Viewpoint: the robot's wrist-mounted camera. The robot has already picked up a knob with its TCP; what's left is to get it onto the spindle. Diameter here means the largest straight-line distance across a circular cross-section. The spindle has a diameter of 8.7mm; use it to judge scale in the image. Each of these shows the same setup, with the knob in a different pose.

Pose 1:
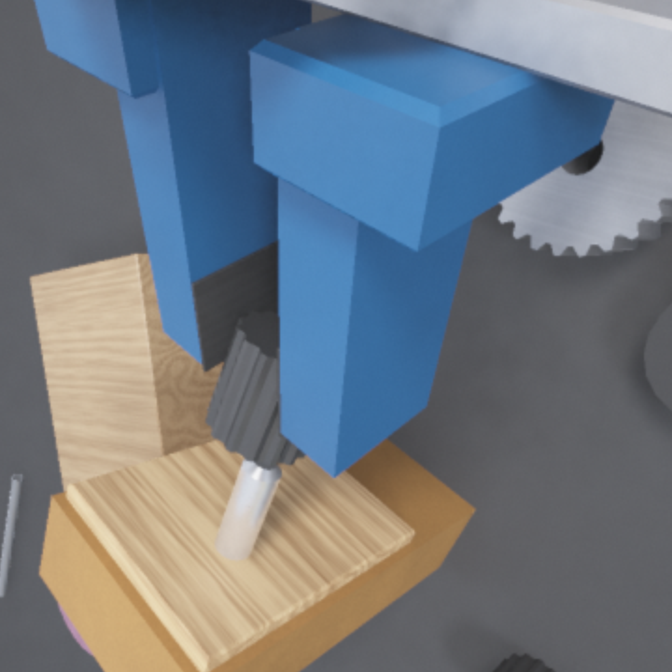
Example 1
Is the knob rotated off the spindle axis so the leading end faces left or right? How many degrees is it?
2° left
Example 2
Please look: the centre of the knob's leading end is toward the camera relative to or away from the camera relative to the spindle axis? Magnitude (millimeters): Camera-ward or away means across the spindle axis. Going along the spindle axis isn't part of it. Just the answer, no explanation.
1.5 mm toward
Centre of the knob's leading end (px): (257, 430)
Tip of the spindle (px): (264, 461)
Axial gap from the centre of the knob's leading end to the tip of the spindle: 7.8 mm

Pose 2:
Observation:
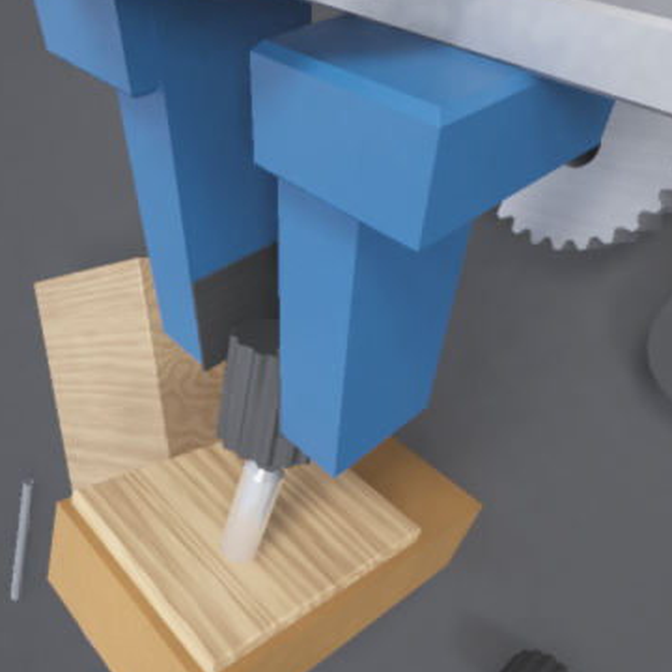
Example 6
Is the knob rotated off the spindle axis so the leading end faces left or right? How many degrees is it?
7° right
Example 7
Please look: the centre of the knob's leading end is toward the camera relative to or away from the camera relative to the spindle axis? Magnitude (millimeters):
2.5 mm toward
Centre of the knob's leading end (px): (270, 437)
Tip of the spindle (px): (266, 463)
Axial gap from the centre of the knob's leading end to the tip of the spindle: 8.3 mm

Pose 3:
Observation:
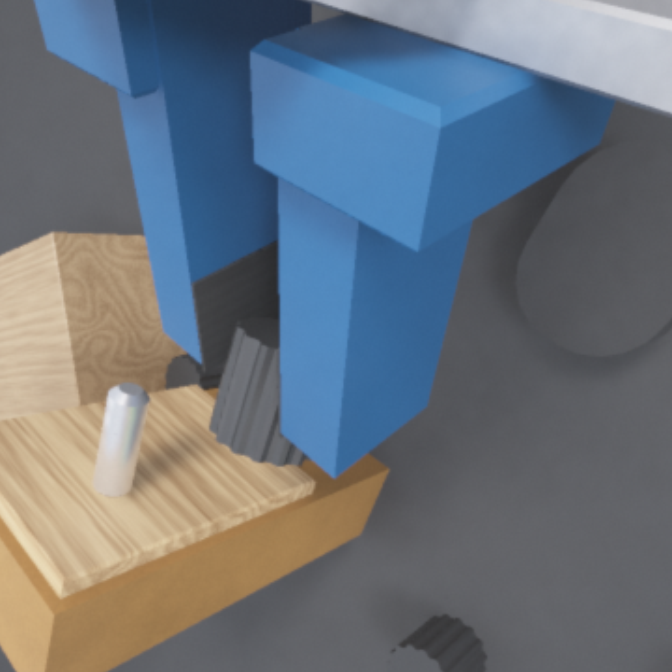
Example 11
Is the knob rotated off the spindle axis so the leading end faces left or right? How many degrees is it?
0°
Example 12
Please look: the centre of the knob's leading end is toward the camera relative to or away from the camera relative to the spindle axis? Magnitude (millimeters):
11.5 mm toward
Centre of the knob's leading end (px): (262, 437)
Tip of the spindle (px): (130, 388)
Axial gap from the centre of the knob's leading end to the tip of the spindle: 3.1 mm

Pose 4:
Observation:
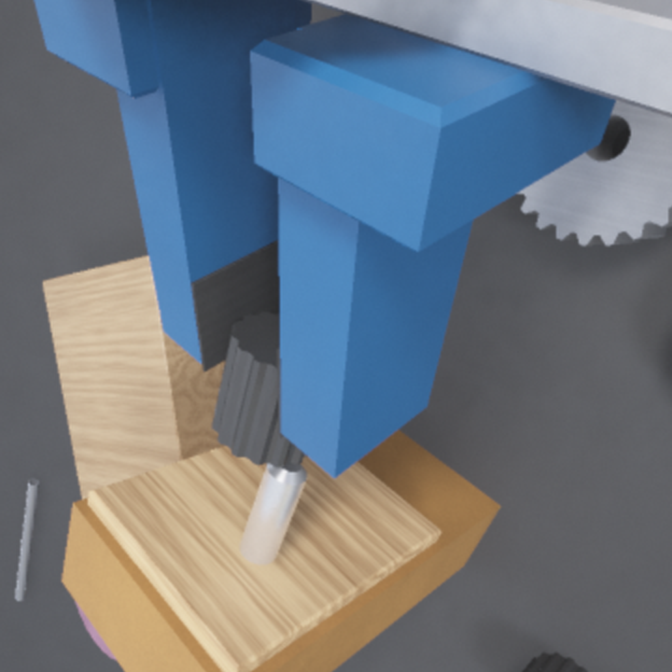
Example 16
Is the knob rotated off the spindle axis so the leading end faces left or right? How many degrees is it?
2° right
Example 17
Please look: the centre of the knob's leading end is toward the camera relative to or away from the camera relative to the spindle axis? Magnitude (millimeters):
1.1 mm away
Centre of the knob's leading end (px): (265, 430)
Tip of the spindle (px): (289, 464)
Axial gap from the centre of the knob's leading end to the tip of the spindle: 5.0 mm

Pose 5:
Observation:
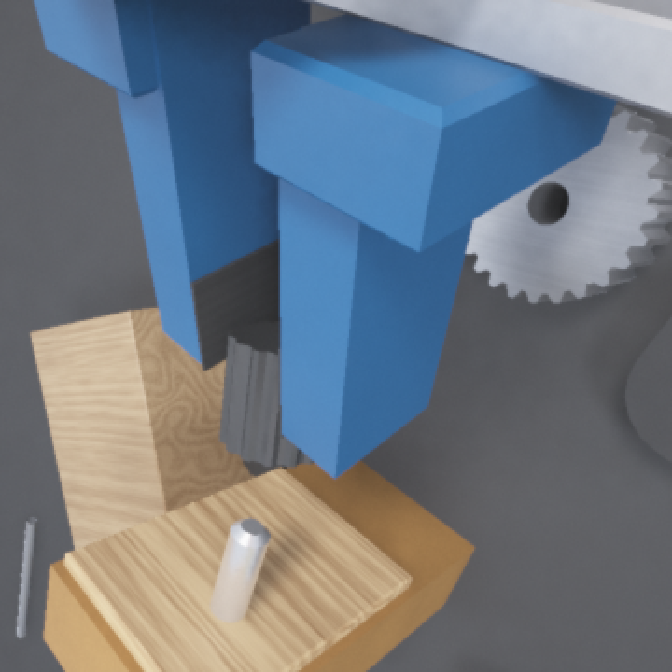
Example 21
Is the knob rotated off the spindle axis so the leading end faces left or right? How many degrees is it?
8° right
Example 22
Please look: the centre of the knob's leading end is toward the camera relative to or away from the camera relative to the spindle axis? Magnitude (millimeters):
1.1 mm away
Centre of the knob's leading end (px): (274, 440)
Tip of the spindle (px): (252, 526)
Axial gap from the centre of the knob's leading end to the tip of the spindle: 22.0 mm

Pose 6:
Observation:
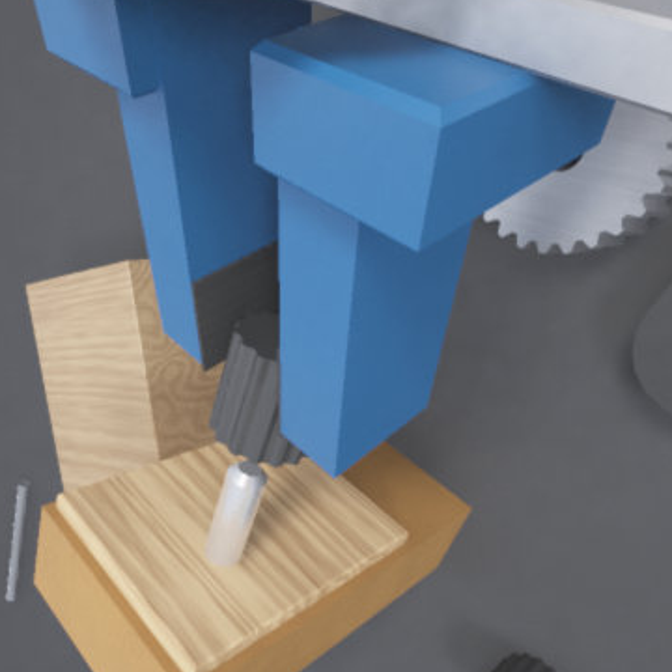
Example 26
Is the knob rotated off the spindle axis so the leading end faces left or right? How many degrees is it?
0°
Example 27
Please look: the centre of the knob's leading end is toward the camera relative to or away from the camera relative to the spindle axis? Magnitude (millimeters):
0.0 mm
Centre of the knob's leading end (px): (261, 431)
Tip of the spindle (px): (249, 468)
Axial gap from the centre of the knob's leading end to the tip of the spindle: 9.9 mm

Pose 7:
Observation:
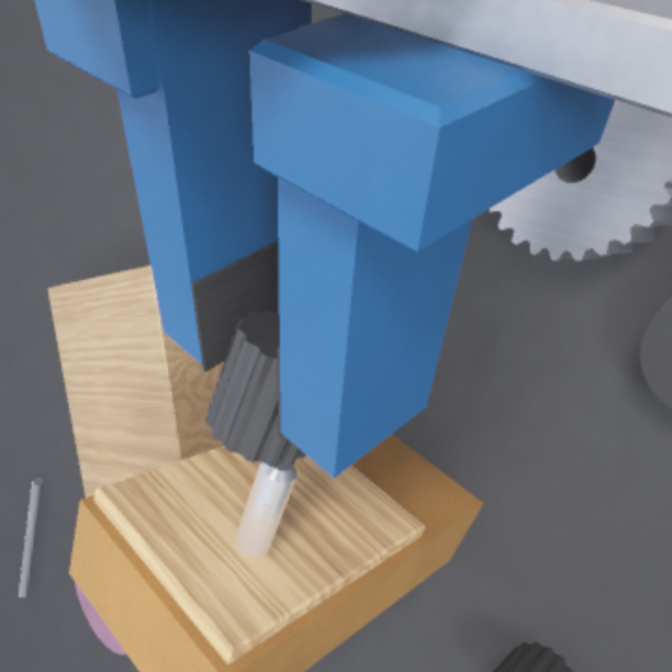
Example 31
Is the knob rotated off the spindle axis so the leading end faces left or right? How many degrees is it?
3° left
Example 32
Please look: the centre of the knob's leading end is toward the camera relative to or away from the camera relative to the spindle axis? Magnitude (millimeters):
8.4 mm toward
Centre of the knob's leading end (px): (258, 430)
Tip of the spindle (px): (280, 463)
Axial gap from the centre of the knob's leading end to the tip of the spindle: 12.2 mm

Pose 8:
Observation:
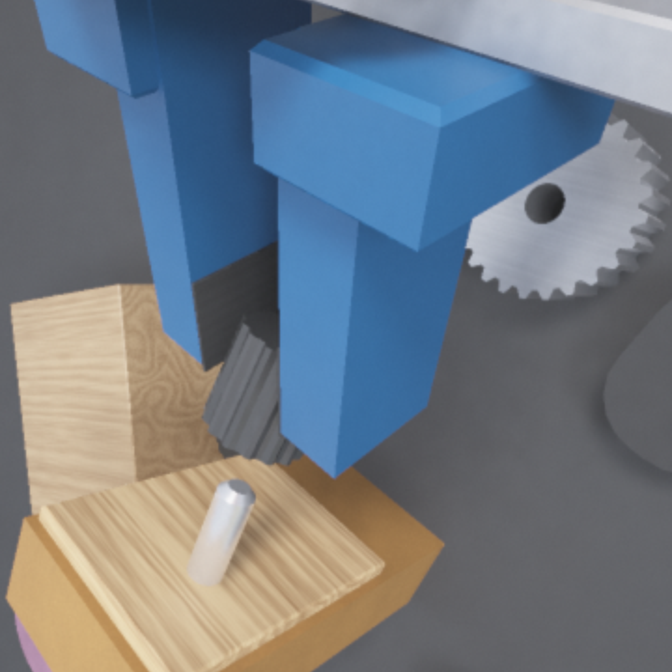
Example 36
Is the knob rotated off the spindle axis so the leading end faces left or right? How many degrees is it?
3° left
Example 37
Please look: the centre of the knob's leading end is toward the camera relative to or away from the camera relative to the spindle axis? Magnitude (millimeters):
2.4 mm toward
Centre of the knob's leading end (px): (253, 430)
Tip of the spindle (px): (239, 486)
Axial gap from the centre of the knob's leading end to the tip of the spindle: 15.4 mm
